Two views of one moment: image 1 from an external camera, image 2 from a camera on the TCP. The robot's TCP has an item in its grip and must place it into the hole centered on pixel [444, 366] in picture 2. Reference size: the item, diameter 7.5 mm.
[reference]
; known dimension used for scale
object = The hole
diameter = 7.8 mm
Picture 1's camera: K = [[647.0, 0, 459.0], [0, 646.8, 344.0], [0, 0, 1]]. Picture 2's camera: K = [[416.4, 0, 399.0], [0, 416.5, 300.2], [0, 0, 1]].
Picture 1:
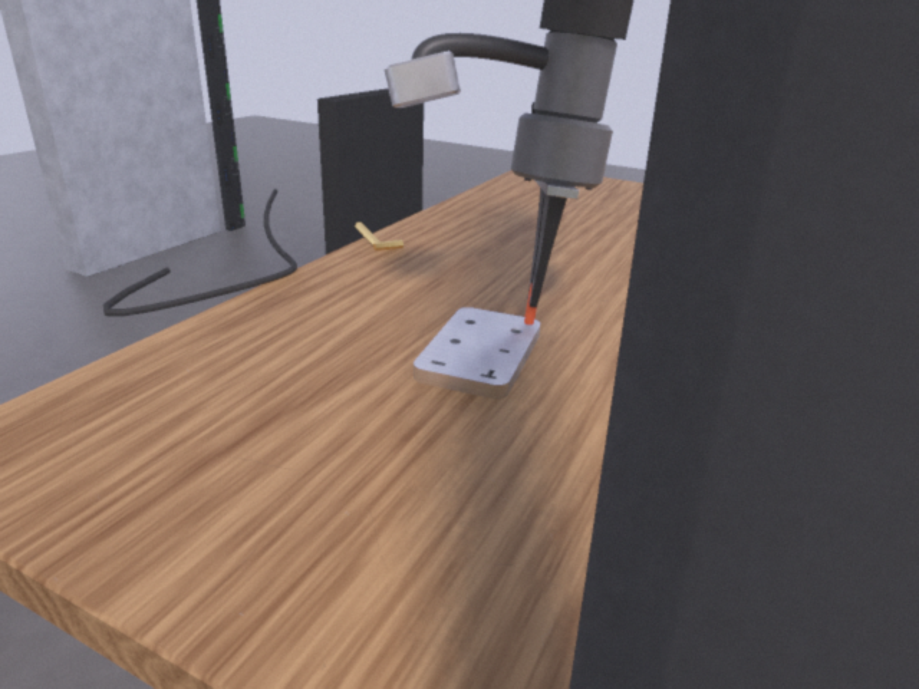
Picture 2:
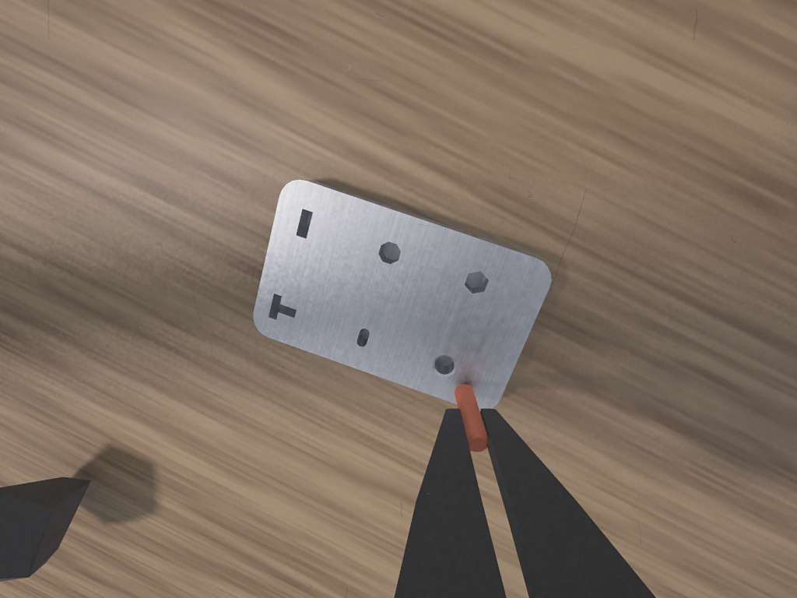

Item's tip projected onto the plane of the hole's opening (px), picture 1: (528, 326)
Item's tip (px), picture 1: (528, 324)
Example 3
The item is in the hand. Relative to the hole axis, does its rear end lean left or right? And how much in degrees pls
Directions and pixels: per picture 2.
7 degrees right
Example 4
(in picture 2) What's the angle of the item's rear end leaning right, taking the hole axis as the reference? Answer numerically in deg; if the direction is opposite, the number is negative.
7
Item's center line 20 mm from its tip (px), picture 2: (471, 422)
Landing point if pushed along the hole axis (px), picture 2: (463, 388)
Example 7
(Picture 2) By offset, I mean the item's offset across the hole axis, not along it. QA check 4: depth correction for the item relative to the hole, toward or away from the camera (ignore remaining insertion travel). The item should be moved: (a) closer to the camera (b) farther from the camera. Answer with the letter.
a
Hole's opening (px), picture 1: (516, 330)
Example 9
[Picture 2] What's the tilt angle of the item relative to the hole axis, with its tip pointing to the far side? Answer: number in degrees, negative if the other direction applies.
-6
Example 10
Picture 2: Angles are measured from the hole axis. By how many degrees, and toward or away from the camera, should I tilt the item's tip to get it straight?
6 degrees, away from the camera.
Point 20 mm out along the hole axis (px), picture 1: (518, 305)
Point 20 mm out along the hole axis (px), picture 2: (442, 389)
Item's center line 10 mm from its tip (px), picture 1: (530, 311)
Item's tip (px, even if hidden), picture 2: (463, 391)
